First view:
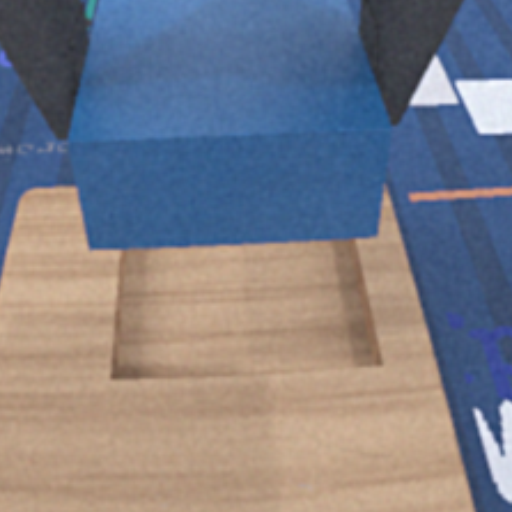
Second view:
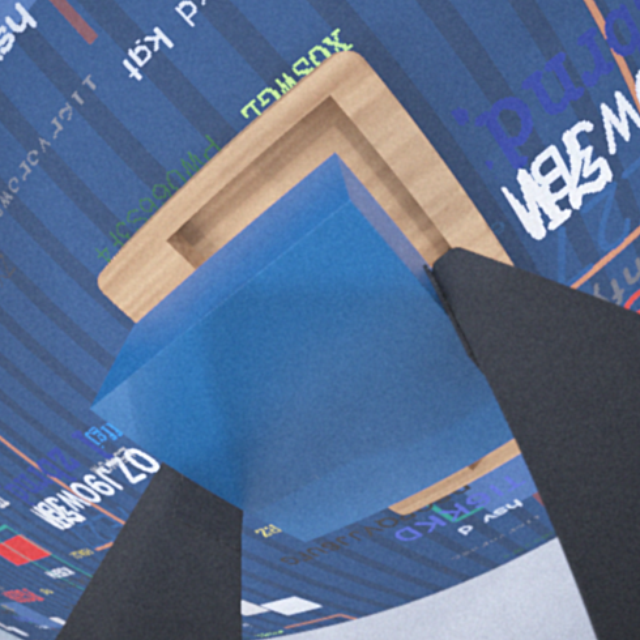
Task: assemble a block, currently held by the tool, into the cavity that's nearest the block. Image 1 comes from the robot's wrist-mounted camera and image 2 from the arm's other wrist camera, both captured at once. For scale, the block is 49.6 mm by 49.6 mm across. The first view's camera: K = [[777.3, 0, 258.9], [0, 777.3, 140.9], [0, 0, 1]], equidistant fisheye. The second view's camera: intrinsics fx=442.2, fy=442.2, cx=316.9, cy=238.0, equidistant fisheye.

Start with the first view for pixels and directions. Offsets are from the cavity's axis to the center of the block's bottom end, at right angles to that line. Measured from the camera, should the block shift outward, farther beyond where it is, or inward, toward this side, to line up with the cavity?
Outward

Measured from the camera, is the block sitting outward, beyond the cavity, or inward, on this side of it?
Inward

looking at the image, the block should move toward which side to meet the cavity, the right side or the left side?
the right side
